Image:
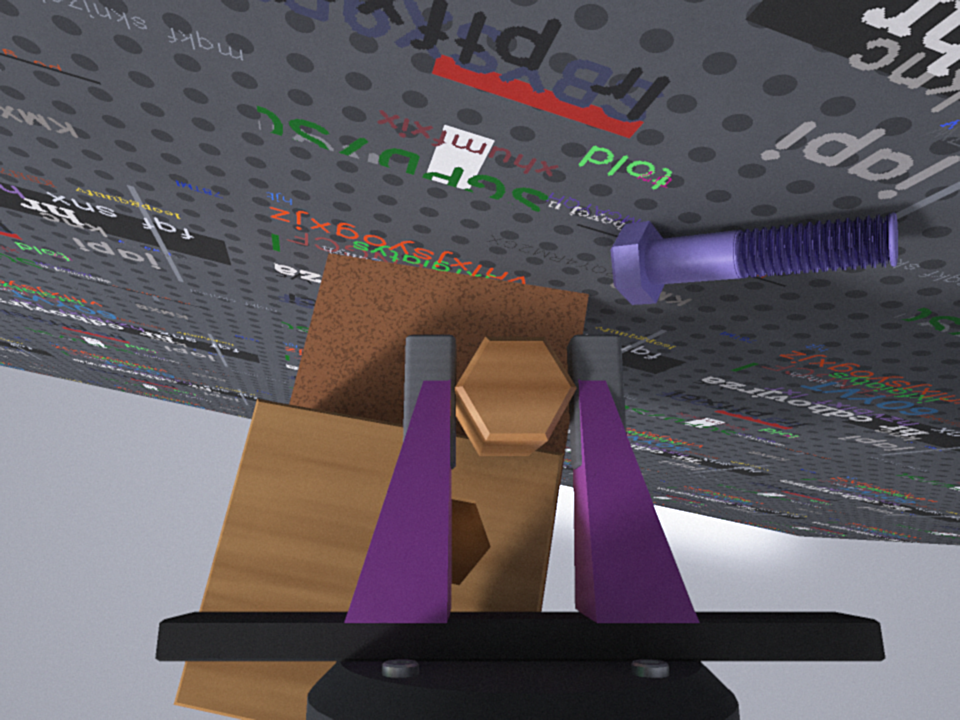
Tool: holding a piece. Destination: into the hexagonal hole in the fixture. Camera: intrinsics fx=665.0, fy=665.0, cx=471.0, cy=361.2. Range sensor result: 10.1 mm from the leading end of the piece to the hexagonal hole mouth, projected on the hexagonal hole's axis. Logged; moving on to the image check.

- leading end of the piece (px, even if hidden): (503, 414)
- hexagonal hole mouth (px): (443, 537)
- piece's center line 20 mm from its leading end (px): (511, 397)
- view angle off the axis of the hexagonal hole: 4°
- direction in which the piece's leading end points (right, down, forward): [-0.03, 0.23, 0.97]
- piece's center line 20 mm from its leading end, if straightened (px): (504, 393)
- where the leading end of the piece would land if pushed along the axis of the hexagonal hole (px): (502, 422)
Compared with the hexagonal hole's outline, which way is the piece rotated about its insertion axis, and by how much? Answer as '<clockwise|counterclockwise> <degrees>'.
counterclockwise 10
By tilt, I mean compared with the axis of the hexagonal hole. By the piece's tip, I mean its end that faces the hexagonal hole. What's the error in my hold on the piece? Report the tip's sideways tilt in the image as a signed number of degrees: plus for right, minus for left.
-4°
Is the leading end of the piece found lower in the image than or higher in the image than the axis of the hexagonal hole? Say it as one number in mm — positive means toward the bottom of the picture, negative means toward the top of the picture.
-25.1
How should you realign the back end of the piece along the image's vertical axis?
Tilt it up
